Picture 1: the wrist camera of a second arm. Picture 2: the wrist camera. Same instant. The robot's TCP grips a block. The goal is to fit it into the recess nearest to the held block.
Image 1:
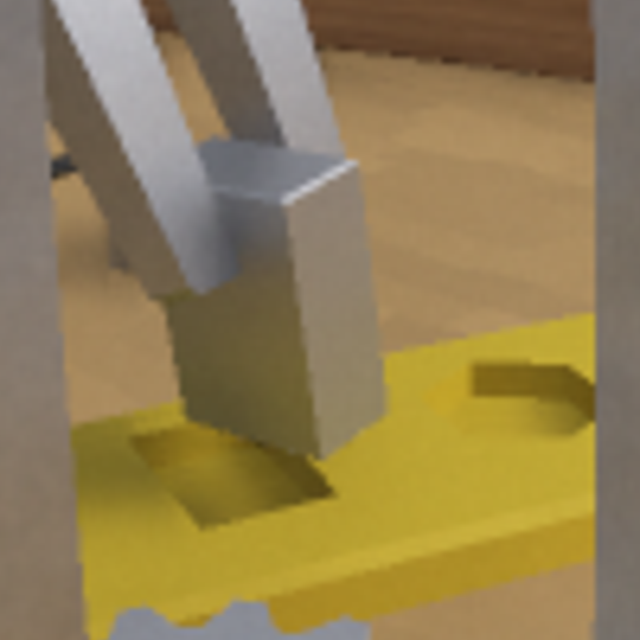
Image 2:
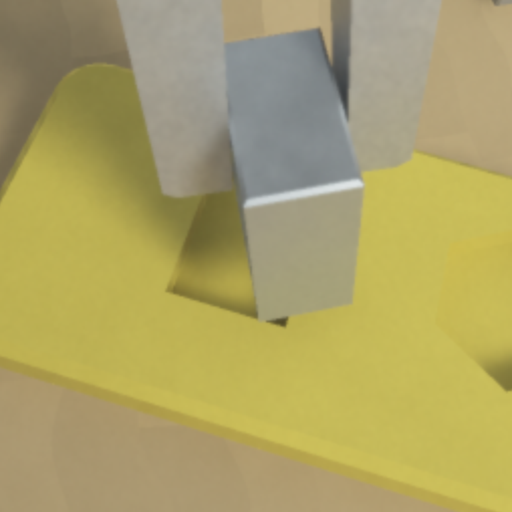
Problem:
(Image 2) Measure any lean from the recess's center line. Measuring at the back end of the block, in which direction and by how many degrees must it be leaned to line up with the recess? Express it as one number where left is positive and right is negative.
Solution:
-6°

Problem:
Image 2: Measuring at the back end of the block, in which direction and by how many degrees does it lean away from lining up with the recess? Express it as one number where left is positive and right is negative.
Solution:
+6°

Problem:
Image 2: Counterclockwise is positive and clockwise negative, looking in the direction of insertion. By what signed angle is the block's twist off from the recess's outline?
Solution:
+27°

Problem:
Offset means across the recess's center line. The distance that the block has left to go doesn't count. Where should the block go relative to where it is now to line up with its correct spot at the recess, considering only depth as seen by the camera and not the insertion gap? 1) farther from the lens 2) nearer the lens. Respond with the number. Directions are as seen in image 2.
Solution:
1

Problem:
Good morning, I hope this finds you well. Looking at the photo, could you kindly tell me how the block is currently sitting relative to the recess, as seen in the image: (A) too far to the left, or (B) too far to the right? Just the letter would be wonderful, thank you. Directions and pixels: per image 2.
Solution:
B

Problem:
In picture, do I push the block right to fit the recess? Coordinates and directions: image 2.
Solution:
No

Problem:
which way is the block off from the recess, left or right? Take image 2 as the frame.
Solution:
right
